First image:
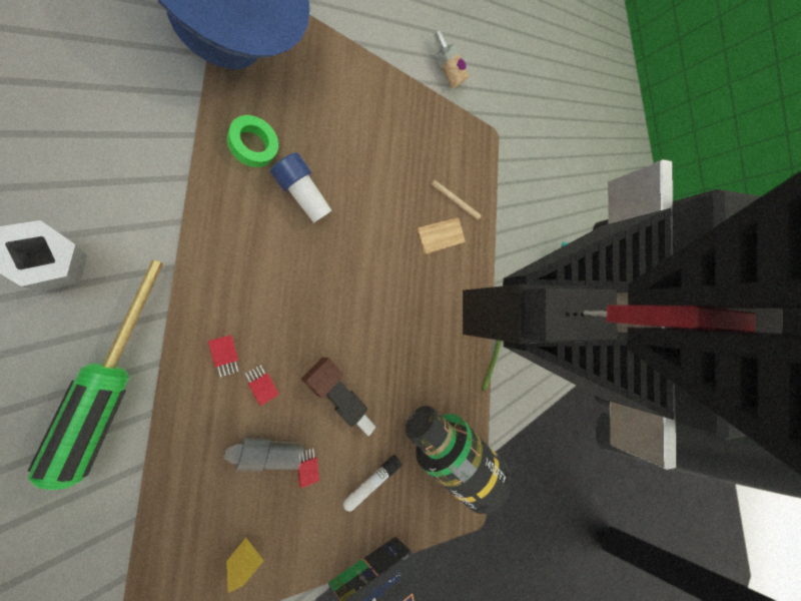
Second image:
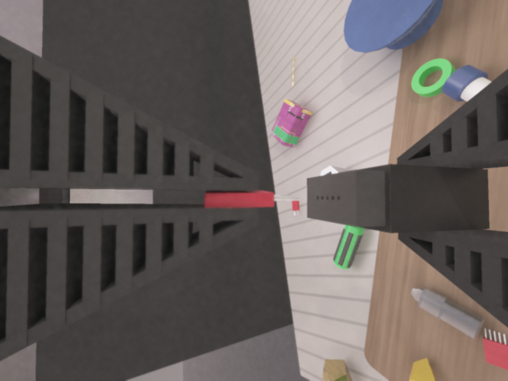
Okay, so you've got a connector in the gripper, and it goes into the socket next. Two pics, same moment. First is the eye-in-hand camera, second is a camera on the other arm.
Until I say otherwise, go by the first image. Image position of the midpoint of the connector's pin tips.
[603, 314]

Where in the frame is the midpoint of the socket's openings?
[582, 314]

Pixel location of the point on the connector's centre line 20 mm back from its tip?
[696, 318]

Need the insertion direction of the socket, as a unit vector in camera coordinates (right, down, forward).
[-0.30, 0.02, 0.95]

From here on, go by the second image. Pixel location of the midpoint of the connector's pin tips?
[291, 197]

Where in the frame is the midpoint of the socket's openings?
[327, 198]

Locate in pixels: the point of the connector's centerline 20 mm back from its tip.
[222, 198]

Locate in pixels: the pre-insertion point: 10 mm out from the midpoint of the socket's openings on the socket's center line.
[295, 197]

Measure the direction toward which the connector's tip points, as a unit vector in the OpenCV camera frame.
[0.98, -0.01, 0.21]

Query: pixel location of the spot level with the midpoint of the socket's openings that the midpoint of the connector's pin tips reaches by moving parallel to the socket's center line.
[320, 197]

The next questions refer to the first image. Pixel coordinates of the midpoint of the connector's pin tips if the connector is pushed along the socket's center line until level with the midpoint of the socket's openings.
[571, 313]

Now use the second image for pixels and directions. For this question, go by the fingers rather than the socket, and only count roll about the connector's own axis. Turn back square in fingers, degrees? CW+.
-3°

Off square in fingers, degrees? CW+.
+3°

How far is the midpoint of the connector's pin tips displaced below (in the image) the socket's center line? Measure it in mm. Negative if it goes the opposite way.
0

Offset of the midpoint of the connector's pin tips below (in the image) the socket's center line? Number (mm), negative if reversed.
0

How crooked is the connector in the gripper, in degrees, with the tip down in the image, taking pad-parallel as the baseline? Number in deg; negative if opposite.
-1

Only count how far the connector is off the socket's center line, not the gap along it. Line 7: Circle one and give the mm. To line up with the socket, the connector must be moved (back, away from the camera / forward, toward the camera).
Forward, toward the camera, 4 mm

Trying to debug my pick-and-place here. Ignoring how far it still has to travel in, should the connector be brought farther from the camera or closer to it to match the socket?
Closer

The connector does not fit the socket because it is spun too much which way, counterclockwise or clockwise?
clockwise

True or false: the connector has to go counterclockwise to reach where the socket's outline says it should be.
True.

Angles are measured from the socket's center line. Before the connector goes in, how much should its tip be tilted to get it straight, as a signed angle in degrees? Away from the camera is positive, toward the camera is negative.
+2°

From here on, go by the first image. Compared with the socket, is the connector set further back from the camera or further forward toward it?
Further forward

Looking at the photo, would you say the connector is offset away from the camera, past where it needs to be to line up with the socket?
No
